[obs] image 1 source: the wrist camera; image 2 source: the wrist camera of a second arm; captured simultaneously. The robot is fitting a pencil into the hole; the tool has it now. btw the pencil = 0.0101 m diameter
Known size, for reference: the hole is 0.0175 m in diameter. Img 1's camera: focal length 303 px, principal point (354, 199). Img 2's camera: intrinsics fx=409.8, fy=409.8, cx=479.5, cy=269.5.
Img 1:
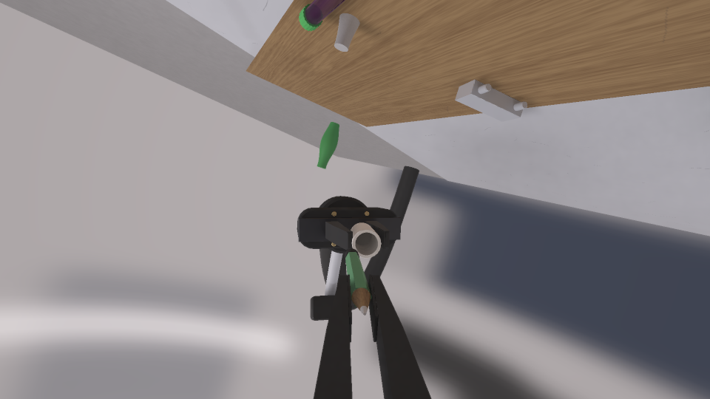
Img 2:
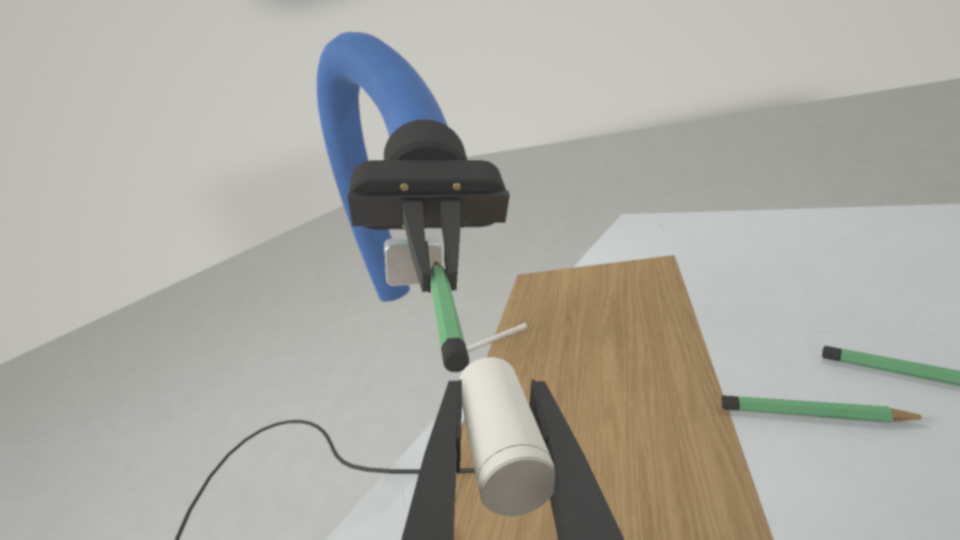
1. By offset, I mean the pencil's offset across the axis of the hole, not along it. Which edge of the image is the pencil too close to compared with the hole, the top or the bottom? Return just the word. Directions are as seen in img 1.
bottom
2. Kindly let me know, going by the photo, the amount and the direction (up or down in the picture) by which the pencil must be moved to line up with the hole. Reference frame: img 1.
Up, 7.8 mm
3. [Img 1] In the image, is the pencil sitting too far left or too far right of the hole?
Left
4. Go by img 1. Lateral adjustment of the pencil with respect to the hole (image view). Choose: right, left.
Right
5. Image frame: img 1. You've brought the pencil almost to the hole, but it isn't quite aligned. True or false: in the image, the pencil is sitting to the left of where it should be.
True
